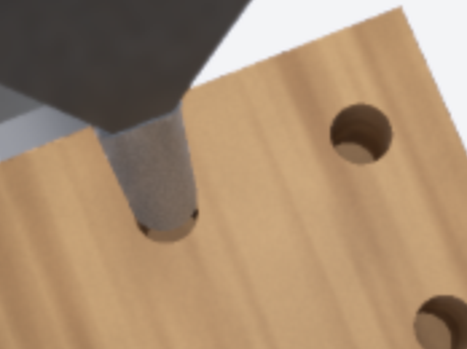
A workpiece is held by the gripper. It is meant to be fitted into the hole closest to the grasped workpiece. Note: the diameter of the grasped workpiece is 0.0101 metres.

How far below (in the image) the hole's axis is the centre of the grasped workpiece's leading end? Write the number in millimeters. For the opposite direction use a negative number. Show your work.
Leading end at [163, 197], hole at [166, 212]
Gap along the axis ≈ 17.3 mm
Pushed straight in, it lands at [171, 221]
Its miss has a component of 9.7 px toward the bottom of the picture
Scale that way ≈ 6.02 px/mm
Offset = 9.7 / 6.02 = 1.6 mm
=> 1.6
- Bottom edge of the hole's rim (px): [165, 243]
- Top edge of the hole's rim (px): [166, 180]
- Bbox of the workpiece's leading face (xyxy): [128, 163, 197, 230]
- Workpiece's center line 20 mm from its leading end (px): [151, 161]
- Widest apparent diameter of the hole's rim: 64 px
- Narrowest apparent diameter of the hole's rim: 62 px
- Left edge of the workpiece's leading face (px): [128, 196]
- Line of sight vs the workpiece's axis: 14°
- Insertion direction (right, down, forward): [-0.03, 0.13, 0.99]
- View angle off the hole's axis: 13°
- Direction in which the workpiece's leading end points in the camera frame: [-0.03, 0.13, 0.99]
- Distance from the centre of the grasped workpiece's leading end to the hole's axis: 1.8 mm
